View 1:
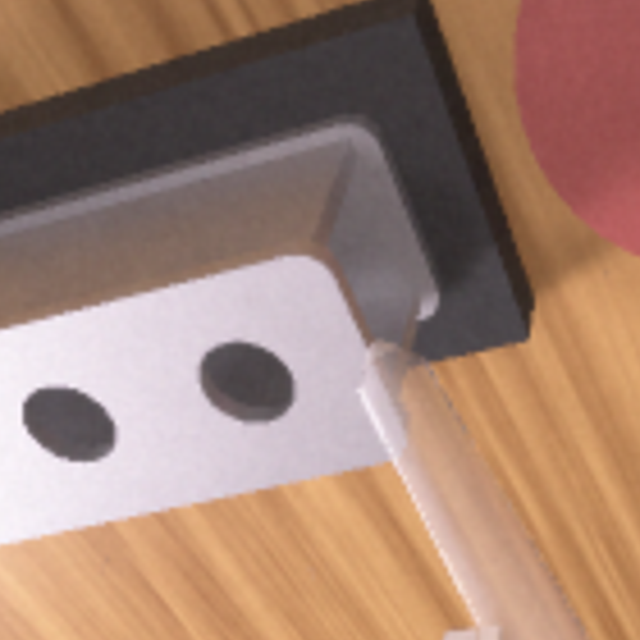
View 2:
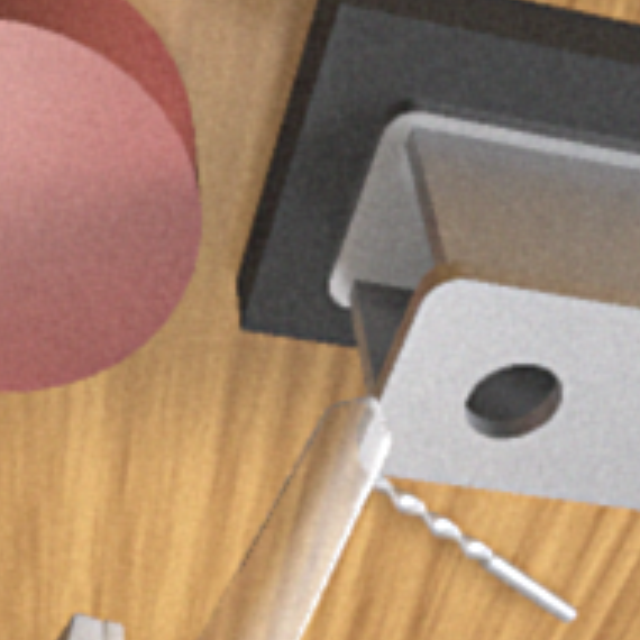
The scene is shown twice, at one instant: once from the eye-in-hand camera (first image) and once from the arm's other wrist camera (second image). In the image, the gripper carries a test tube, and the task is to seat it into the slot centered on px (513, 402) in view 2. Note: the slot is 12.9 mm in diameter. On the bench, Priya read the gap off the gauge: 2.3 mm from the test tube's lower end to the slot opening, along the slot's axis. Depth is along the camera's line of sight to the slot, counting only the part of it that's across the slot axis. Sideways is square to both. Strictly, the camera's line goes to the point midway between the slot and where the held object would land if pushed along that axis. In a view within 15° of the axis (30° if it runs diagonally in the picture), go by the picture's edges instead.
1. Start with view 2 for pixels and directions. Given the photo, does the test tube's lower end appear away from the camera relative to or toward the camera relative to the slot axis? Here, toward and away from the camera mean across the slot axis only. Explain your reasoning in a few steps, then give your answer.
View 2: tip at x=368, y=403, slot at x=513, y=402
View 1: tip at x=377, y=348, slot at x=247, y=383
Let g be the gap along the axis, d the offset away from view 2's camera, and s the offset to the right in view 2
s ≈ -17.9 mm
In view 2 it looks -5.5 mm out along the axis: 0.69 g + 0.72 d + 0.05 s = -5.5
In view 1 it looks 13.1 mm across the axis (right is positive): -0.96 d - 0.28 s = 13.1
Solving: g = 2.1 mm, d = -8.4 mm
Answer: Toward
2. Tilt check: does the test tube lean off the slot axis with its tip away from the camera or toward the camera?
Away
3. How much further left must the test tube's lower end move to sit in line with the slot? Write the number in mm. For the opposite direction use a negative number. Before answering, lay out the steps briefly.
Tip at x=368, y=403, slot at x=513, y=402
Gap along the axis ≈ 2.3 mm
Pushed straight in, it lands at x=366, y=391
Its miss has a component of 141.1 px left
Scale that way ≈ 7.9 px/mm
Offset = 141.1 / 7.9 = 17.9 mm
Answer: -17.9
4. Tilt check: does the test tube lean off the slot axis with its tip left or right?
Right
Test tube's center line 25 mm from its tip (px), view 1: x=439, y=461
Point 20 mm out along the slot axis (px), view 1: x=210, y=478
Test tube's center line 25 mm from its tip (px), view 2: x=317, y=504
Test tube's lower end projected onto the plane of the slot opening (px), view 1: x=380, y=339
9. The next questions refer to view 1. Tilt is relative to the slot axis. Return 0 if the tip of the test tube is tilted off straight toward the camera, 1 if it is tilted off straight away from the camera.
1
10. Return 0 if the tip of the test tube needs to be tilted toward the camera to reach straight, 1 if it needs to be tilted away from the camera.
0
